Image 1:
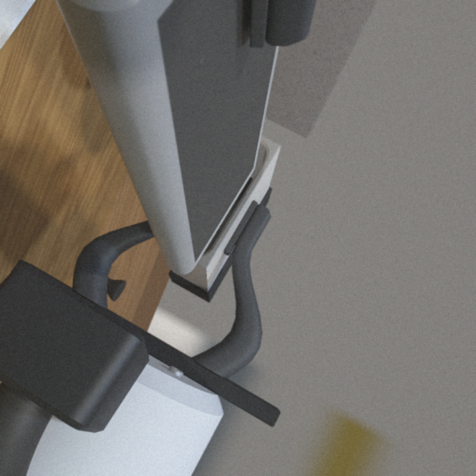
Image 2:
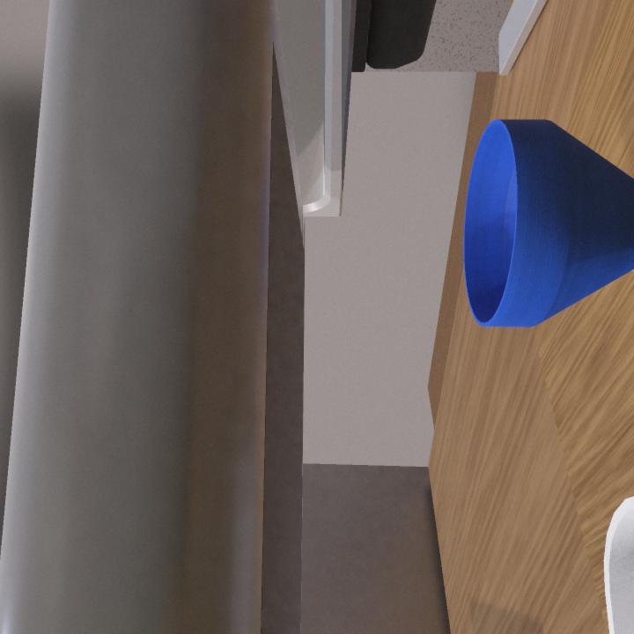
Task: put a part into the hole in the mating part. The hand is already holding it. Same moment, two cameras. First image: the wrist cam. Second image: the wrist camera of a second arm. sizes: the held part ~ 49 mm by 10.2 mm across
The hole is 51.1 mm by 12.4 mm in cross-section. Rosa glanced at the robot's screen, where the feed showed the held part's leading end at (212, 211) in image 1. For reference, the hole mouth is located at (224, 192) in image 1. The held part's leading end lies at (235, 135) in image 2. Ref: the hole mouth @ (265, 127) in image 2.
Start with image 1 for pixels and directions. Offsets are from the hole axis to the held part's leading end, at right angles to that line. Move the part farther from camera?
Yes

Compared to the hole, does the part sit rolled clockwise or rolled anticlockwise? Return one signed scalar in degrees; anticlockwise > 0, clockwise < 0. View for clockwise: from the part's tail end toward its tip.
0.0

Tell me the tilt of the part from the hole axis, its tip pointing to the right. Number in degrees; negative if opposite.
0.0
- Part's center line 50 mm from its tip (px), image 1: (211, 130)
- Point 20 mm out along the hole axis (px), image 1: (226, 166)
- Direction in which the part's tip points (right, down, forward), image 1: [-0.06, 0.30, 0.95]
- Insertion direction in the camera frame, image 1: [-0.06, 0.30, 0.95]
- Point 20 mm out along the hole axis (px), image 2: (261, 312)
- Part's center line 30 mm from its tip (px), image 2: (224, 501)
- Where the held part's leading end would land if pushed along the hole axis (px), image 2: (238, 63)
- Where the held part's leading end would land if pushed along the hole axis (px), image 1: (212, 218)
